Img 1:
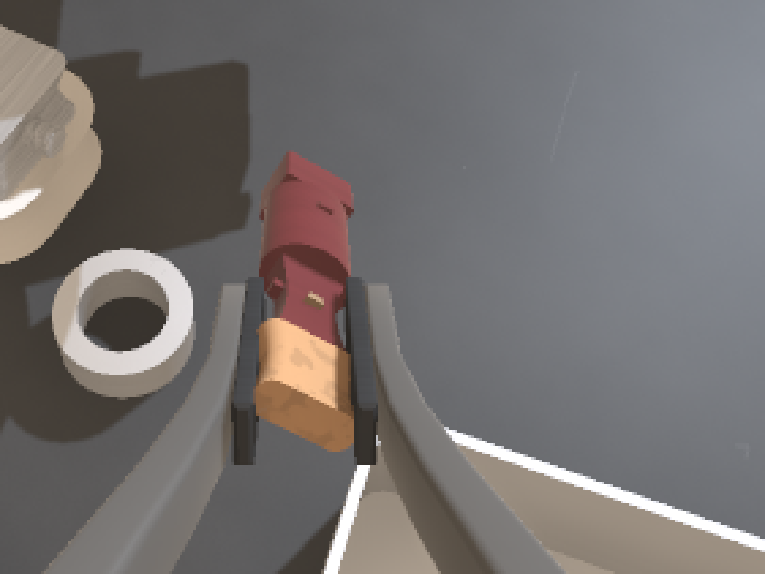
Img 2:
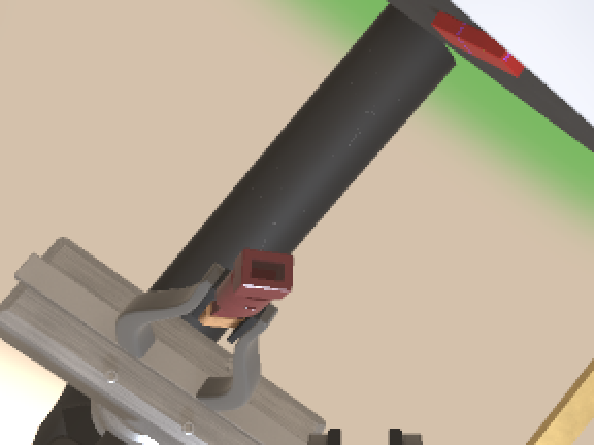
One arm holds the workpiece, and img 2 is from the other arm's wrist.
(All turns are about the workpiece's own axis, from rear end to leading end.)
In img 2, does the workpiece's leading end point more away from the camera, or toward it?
Toward
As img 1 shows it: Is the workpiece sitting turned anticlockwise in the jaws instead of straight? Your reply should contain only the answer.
No
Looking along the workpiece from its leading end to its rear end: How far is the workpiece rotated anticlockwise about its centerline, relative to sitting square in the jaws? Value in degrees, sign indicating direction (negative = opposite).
+31
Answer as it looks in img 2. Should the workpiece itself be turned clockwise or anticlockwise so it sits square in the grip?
Clockwise
